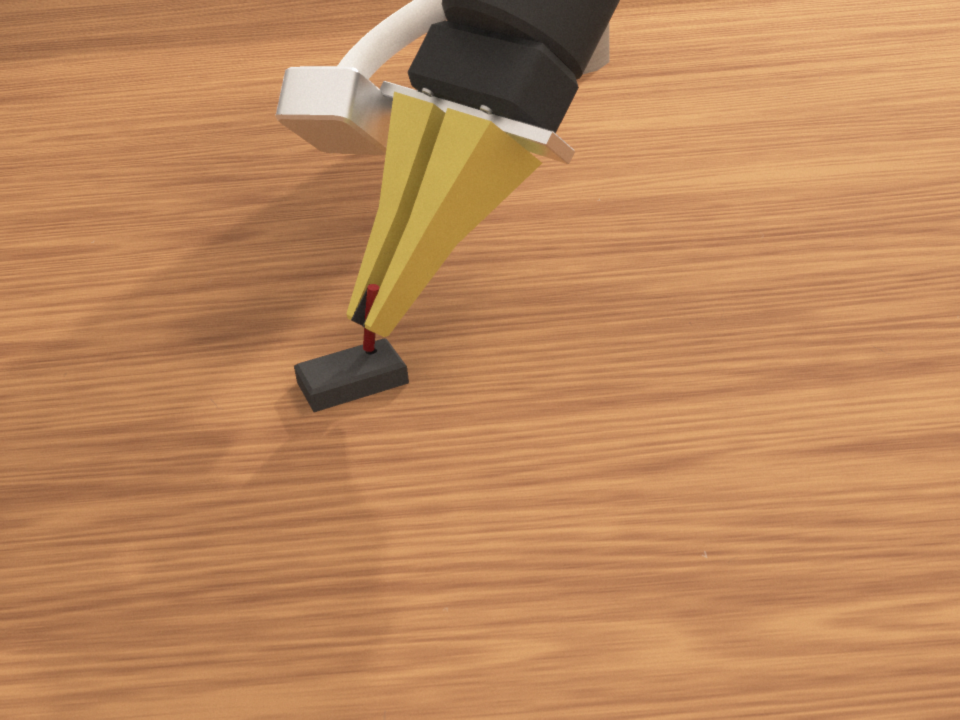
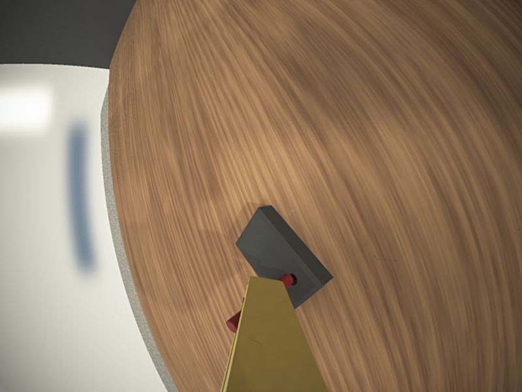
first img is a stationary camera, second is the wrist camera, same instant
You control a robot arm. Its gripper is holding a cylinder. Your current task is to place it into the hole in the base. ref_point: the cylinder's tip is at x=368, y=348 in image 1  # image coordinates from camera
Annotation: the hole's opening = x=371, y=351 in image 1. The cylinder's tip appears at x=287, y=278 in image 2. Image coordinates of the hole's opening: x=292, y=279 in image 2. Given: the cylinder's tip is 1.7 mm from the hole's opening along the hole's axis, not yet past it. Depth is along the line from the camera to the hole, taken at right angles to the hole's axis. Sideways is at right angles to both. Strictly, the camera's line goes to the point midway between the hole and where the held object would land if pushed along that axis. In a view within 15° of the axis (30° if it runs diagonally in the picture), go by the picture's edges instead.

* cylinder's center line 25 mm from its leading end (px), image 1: x=372, y=297
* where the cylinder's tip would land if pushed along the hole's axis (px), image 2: x=290, y=277
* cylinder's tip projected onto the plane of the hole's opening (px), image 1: x=369, y=351
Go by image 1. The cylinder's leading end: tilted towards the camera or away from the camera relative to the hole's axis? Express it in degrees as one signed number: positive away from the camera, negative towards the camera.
5.1
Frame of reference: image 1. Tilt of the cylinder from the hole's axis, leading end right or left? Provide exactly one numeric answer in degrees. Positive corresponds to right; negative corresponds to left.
-10.8
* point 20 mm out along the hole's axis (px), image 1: x=364, y=309
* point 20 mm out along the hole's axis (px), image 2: x=255, y=299
